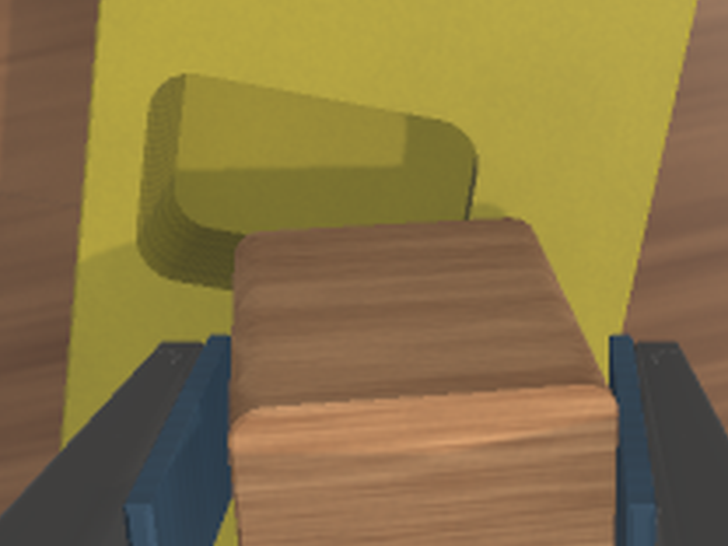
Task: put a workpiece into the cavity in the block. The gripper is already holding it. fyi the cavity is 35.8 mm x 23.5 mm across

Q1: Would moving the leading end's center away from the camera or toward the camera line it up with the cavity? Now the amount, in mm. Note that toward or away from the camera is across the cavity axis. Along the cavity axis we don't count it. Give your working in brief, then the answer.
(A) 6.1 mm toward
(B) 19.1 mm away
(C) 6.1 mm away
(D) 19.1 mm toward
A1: Leading end at (390, 309), cavity at (305, 202)
Gap along the axis ≈ 7.8 mm
Pushed straight in, it lands at (394, 286)
Its miss has a component of 52.7 px away from the camera
Scale that way ≈ 8.61 px/mm
Offset = 52.7 / 8.61 = 6.1 mm
So: A

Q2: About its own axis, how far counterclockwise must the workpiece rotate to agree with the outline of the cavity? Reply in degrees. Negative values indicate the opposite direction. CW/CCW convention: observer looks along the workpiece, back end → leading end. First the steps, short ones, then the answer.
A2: Across its leading end, its midline runs from (239, 318) to (536, 299)
Matched to the cavity, that would run from (240, 290) to (533, 326)
So it's rolled about 11° counterclockwise
So: -11

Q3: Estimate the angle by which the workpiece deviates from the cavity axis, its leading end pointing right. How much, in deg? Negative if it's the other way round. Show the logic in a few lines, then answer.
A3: Leading end at (390, 309)
30 mm back along its center line: (416, 437)
If it were straight, that would be at (367, 418)
The difference has a component of 52.5 px right
At about 11.16 px/mm, that's 52.5 / 11.16 = 4.7 mm
Its back end leans asin(4.7 / 30) = 9° that way, so its leading end points left
So: -9

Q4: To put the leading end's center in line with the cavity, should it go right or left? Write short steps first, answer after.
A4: Leading end at (390, 309), cavity at (305, 202)
Gap along the axis ≈ 7.8 mm
Pushed straight in, it lands at (394, 286)
Its miss has a component of 110.2 px right
Scale that way ≈ 9.11 px/mm
Offset = 110.2 / 9.11 = 12.1 mm
So: Left

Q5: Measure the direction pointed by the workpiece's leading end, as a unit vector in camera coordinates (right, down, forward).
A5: [-0.17, -0.43, 0.89]

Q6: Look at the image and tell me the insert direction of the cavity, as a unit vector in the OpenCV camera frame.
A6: [-0.02, -0.38, 0.93]

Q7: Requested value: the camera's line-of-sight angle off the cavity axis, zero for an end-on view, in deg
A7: 17

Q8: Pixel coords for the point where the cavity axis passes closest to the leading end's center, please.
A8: (297, 221)

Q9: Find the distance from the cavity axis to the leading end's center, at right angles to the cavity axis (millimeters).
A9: 13.6
